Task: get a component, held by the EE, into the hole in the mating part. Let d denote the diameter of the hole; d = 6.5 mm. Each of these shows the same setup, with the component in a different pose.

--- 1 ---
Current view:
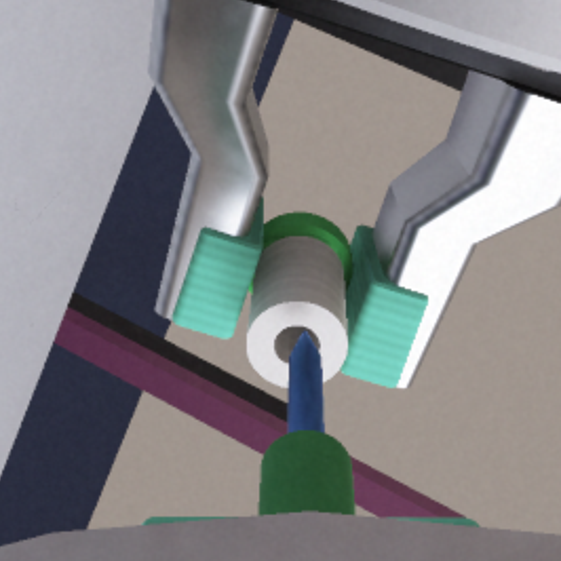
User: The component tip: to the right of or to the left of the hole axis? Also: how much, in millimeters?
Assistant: Right, 1.1 mm

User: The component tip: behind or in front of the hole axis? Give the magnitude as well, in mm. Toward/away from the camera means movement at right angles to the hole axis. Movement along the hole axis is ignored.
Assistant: In front, 4.3 mm

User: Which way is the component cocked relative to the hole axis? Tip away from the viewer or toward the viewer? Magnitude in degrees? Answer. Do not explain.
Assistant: Away, 2.2°

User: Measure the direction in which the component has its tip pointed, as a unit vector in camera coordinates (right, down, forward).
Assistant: [-0.01, -0.26, 0.97]

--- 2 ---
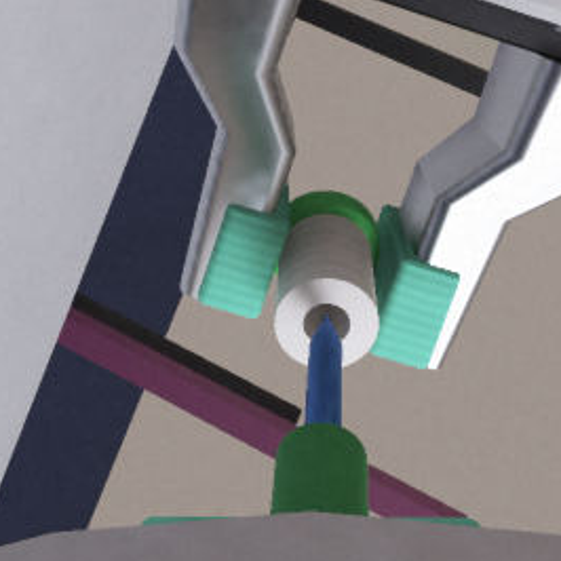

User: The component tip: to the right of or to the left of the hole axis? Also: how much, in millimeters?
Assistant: 0.0 mm

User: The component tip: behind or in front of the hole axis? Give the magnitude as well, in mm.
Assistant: In front, 1.7 mm

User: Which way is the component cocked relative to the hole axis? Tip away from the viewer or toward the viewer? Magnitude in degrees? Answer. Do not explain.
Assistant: Toward, 0.3°

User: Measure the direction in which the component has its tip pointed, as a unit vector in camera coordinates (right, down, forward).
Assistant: [0.04, -0.30, 0.95]

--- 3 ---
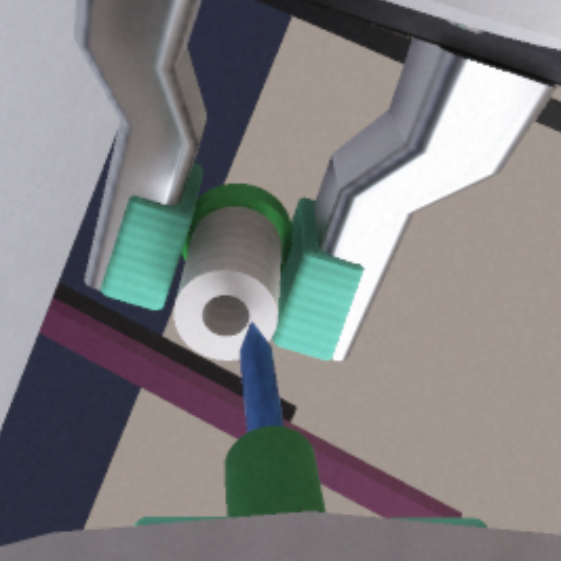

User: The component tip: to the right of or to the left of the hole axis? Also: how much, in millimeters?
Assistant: Right, 3.7 mm

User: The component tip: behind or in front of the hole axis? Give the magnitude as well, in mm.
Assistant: In front, 0.6 mm

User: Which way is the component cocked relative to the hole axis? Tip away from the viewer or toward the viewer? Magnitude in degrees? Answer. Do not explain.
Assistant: Away, 1.6°

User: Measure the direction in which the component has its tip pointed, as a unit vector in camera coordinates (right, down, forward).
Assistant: [-0.13, -0.28, 0.95]

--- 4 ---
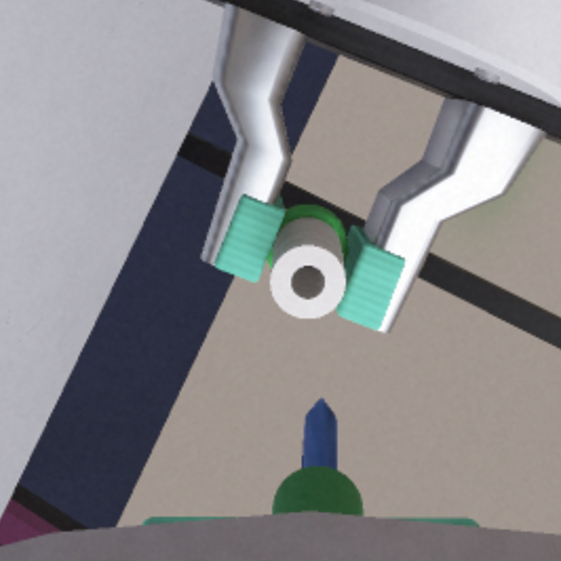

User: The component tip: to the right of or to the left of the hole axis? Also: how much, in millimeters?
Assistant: Right, 1.6 mm

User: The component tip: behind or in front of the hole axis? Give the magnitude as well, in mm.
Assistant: In front, 1.5 mm

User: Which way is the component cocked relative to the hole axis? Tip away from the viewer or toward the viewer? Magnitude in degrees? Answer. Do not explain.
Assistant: Away, 1.6°

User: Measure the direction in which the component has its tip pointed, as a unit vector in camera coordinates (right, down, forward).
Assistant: [0.02, -0.07, 1.00]
